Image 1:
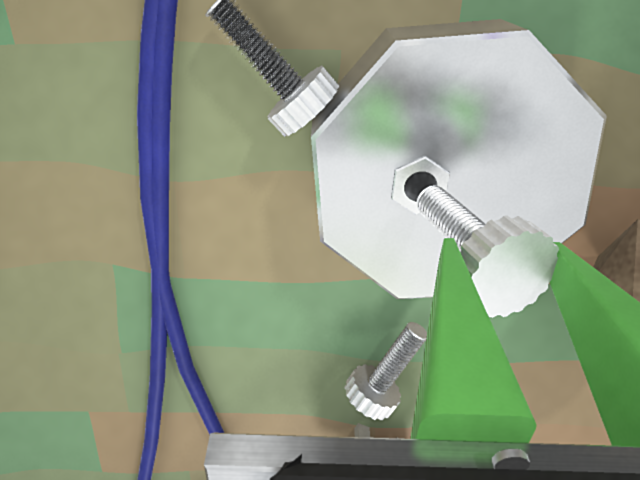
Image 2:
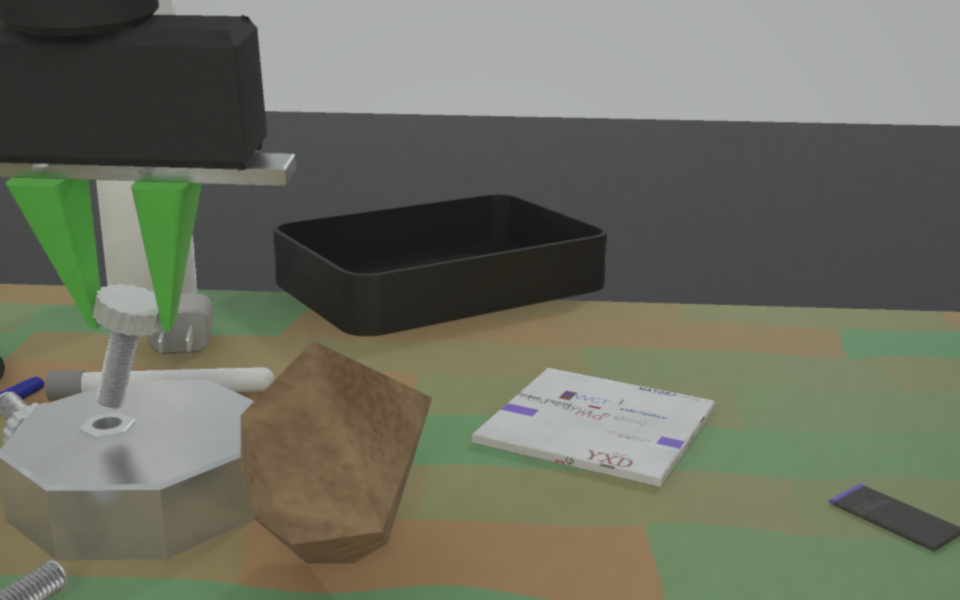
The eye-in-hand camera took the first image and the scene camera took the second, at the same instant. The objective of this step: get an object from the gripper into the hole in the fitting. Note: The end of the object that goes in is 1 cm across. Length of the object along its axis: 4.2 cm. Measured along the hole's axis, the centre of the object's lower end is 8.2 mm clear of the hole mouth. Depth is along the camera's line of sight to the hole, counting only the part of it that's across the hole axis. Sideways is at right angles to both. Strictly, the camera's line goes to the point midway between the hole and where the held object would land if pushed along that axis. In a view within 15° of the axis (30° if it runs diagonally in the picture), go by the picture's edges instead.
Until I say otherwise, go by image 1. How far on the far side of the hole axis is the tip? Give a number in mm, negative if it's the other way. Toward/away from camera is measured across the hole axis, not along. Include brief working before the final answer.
Image 1: tip at (430, 199), hole at (420, 187)
Image 2: tip at (109, 403), hole at (107, 423)
Let g be the gap along the axis, d the offset away from image 1's camera, and s the offset to the right in image 1
s ≈ 1.3 mm
In image 1 it looks 4.7 mm out along the axis: 0.43 g + 0.9 d - 0.01 s = 4.7
In image 2 it looks 7.0 mm out along the axis: 0.91 g - 0.41 d + 0.02 s = 7.0
Solving: g = 8.2 mm, d = 1.3 mm
Answer: 1.3
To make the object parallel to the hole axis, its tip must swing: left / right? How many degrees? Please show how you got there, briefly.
Tip at (430, 199)
30 mm back along its center line: (486, 250)
If it were straight, that would be at (452, 250)
The difference has a component of 32.1 px right
At about 4.11 px/mm, that's 32.1 / 4.11 = 7.8 mm
Its rear end leans asin(7.8 / 30) = 15° that way, so its tip points left
Answer: Right, 15 degrees
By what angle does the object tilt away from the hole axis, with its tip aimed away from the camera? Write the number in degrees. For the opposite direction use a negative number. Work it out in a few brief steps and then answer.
Tip at (430, 199)
30 mm back along its center line: (486, 250)
If it were straight, that would be at (452, 250)
The difference has a component of 15.0 px away from the camera
At about 3.33 px/mm, that's 15.0 / 3.33 = 4.5 mm
Its rear end leans asin(4.5 / 30) = 9° that way, so its tip points towards the camera
Answer: -9
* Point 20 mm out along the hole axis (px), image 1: (432, 215)
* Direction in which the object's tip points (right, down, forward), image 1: [-0.29, -0.49, 0.82]
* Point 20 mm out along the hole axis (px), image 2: (101, 372)
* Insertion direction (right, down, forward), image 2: [-0.01, 0.94, 0.33]
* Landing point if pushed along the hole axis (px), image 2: (111, 424)
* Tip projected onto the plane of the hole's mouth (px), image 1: (426, 188)
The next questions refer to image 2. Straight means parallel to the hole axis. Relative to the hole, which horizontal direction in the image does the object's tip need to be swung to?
Right
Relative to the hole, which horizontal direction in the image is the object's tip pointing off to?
Left
